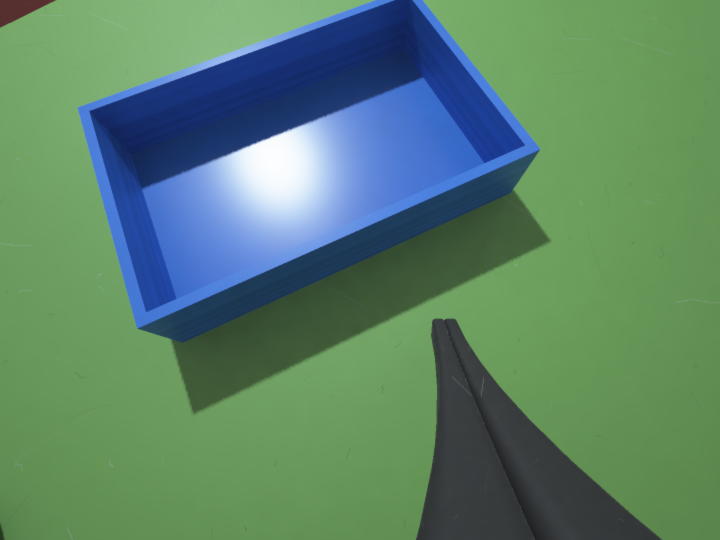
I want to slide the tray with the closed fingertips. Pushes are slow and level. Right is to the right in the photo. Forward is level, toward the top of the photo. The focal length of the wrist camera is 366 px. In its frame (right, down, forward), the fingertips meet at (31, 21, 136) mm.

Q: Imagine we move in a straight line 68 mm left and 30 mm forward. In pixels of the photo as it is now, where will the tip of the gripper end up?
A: (267, 254)

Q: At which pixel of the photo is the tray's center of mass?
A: (307, 160)

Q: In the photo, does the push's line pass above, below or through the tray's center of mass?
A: Below it

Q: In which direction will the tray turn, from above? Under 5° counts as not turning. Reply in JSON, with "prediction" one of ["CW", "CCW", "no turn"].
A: {"prediction": "CW"}

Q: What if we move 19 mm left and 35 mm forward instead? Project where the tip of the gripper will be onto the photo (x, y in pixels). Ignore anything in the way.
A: (389, 241)

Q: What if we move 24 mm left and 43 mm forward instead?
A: (376, 222)

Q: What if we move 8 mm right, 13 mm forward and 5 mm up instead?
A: (463, 289)
